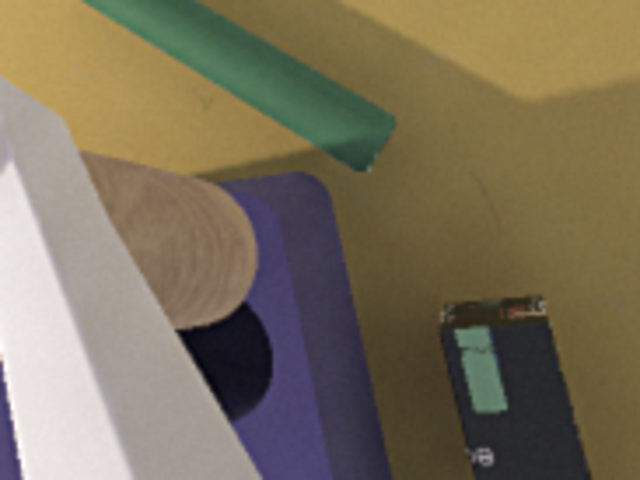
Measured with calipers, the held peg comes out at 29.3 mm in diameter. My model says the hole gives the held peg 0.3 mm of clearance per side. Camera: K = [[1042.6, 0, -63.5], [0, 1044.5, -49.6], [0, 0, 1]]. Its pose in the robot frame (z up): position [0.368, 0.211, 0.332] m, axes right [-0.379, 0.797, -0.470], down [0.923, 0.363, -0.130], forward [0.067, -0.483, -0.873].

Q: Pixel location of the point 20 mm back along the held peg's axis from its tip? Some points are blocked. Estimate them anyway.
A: [153, 248]
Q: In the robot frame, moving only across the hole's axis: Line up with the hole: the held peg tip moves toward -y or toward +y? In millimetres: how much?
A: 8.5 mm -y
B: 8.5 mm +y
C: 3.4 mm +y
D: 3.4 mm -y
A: B
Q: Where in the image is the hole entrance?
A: [202, 352]
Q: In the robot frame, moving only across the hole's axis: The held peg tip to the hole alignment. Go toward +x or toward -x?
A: +x
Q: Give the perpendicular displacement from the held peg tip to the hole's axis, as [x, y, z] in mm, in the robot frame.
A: [22.8, 8.5, 0.0]
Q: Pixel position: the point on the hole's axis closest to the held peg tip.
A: [177, 373]
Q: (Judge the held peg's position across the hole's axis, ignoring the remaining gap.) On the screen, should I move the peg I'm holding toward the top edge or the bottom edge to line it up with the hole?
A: bottom
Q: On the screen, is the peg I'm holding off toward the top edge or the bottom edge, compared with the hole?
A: top
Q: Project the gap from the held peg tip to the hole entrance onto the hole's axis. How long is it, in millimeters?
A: 20.6 mm
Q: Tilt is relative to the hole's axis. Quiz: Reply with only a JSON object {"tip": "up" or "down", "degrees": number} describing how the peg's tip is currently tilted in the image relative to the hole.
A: {"tip": "down", "degrees": 7}
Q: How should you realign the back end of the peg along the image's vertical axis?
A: Tilt it down
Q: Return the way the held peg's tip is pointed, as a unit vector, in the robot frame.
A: [0.10, 0.07, -0.99]
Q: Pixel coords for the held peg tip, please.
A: [183, 249]
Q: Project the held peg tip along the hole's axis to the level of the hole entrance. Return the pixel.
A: [208, 238]
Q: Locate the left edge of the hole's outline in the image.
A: [136, 345]
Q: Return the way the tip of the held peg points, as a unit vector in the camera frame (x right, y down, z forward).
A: [0.48, 0.25, 0.84]
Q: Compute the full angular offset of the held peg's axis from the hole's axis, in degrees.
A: 7
